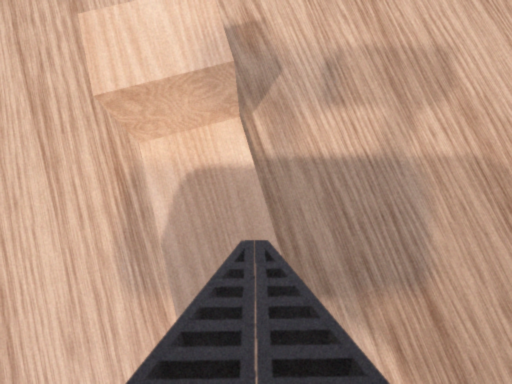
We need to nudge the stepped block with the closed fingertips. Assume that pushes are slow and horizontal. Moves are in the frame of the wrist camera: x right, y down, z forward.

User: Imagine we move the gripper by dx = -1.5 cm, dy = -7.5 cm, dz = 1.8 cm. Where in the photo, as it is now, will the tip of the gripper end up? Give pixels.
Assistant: [215, 43]

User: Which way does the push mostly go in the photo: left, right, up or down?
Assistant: up

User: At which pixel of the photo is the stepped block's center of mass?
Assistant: [197, 161]

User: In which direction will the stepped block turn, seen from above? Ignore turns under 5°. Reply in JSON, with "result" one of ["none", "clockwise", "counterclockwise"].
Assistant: {"result": "counterclockwise"}

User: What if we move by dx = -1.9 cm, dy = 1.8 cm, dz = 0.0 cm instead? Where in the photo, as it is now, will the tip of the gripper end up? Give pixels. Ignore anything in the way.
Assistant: [197, 301]

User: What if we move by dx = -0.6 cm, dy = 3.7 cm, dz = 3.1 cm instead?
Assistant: [240, 319]

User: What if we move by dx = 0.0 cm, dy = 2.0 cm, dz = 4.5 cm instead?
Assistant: [255, 272]

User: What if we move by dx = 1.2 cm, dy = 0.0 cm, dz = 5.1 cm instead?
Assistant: [278, 227]

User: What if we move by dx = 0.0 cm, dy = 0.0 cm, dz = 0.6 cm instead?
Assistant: [254, 243]

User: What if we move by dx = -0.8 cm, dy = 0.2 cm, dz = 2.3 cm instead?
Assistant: [234, 241]

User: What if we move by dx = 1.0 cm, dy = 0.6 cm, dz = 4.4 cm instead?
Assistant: [275, 242]
